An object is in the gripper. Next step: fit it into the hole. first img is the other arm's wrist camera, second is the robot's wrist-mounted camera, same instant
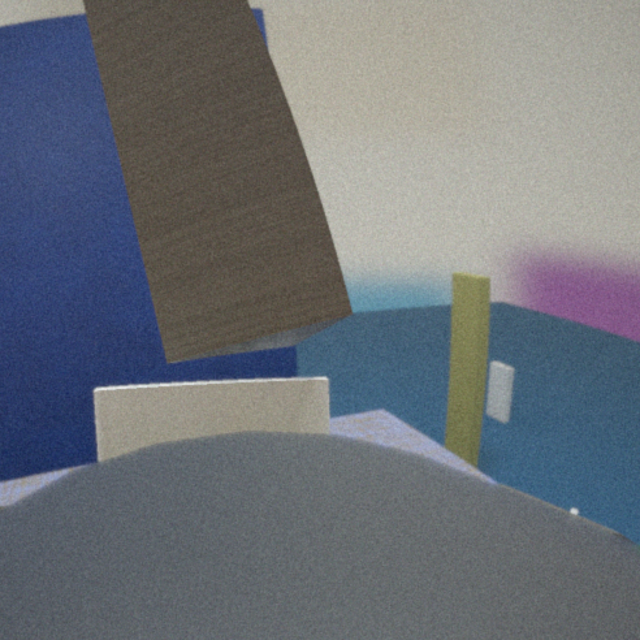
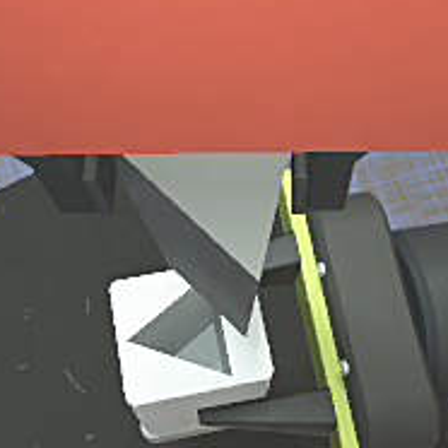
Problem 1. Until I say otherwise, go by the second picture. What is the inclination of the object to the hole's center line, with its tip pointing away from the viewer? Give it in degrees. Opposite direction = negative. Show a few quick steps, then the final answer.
If it were straight, the object would be seen about 18° from end-on
It's seen about 8° from end-on
Its back end leans 18 - 8 = 10° toward the viewer, so its tip points away from the viewer
Answer: 10
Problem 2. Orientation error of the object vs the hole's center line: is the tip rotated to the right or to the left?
Right
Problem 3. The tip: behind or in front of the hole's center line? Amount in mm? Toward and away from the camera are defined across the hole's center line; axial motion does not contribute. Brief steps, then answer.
The second picture: tip at [228, 279], hole at [190, 328]
The first picture: tip at [270, 341], hole at [206, 383]
Let g be the gap along the axis, d the offset away from the second picture's camera, and s the offset to the right in the second picture
s ≈ 12.3 mm
In the second picture it looks 12.7 mm out along the axis: 0.26 g + 0.96 d - 0.1 s = 12.7
In the first picture it looks 6.9 mm out along the axis: 1.0 g + 0.01 s = 6.9
Solving: g = 6.8 mm, d = 12.7 mm
Answer: Behind, 12.7 mm
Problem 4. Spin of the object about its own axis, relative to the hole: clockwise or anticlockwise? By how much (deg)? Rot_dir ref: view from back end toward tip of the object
Clockwise, 25°
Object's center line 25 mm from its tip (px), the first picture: [236, 211]
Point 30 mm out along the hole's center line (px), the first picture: [198, 238]
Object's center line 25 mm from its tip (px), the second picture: [227, 267]
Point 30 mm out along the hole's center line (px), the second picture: [186, 299]
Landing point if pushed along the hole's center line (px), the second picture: [228, 286]
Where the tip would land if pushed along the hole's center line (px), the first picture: [272, 379]
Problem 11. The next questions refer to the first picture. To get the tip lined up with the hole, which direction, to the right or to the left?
Left
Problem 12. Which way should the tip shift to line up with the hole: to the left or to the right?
Left
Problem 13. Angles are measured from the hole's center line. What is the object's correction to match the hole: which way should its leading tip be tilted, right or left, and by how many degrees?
Left, 10 degrees
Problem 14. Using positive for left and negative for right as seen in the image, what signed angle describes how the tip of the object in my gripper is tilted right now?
-10°
